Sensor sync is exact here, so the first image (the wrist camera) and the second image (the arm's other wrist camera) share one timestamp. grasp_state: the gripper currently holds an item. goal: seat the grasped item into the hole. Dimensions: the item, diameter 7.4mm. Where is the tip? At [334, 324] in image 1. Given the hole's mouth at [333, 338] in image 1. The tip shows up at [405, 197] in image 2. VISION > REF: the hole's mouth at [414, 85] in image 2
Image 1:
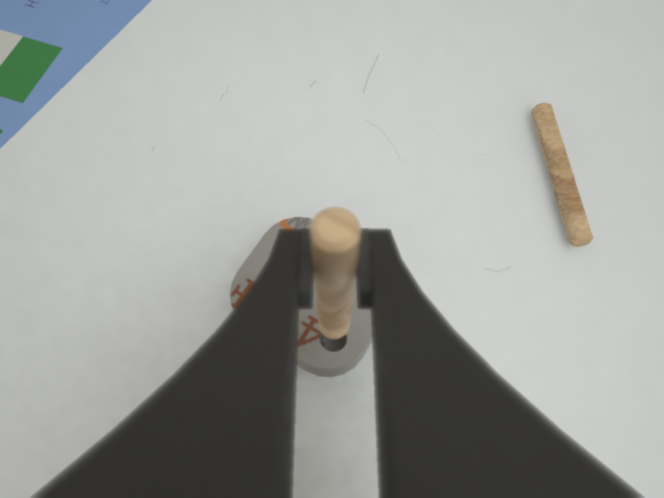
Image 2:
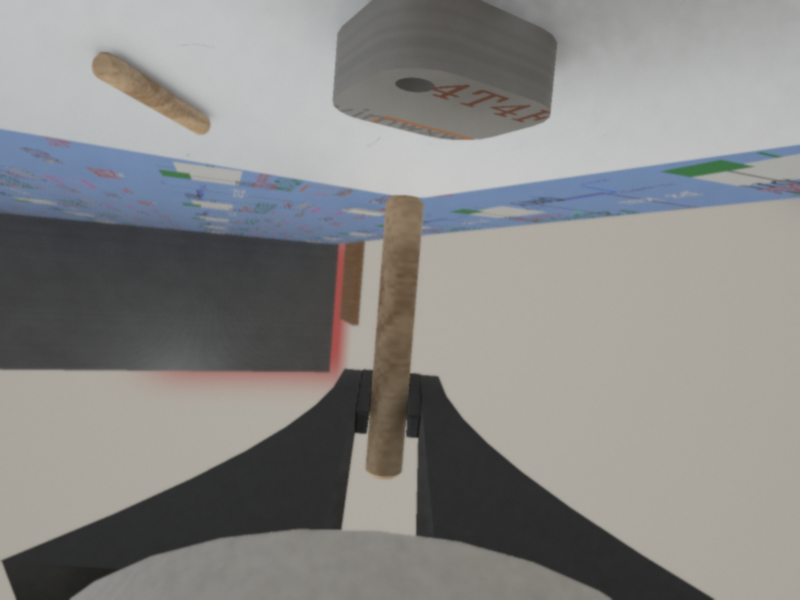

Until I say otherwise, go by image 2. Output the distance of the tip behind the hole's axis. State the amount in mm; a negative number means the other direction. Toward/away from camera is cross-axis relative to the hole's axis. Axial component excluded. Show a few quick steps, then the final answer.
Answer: Image 2: tip at [405, 197], hole at [414, 85]
Image 1: tip at [334, 324], hole at [333, 338]
Let g be the gap along the axis, d the offset away from image 2's camera, and s the offset to the right in image 2
s ≈ -0.1 mm
In image 2 it looks 20.0 mm out along the axis: 0.94 g + 0.33 d = 20.0
In image 1 it looks 3.1 mm out along the axis: 0.23 g + 0.97 d - 0.01 s = 3.1
Solving: g = 22.0 mm, d = -2.0 mm
Final answer: -2.0
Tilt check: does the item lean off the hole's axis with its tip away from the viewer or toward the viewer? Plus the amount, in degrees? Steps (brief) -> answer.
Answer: If it were straight, the item would be seen about 82° from end-on
It's seen about 82° from end-on
Its back end leans 82 - 82 = 0°
Final answer: 0 deg
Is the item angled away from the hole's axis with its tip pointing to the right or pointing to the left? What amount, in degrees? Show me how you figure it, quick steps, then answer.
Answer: Tip at [405, 197]
50 mm back along its center line: [385, 450]
If it were straight, that would be at [385, 450]
The difference has a component of 0.0 px to the right
At about 5.03 px/mm, that's 0.0 / 5.03 = 0.0 mm
Its back end leans asin(0.0 / 50) = 0° that way
Final answer: 0 deg
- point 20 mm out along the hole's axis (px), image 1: [333, 318]
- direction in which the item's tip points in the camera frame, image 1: [0.00, 0.39, 0.92]
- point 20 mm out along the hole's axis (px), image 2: [406, 188]
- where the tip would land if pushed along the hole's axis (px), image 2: [414, 81]
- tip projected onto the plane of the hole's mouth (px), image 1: [333, 345]
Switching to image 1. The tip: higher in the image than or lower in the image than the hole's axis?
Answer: lower
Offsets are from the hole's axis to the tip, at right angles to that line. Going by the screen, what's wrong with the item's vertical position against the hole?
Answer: It's low
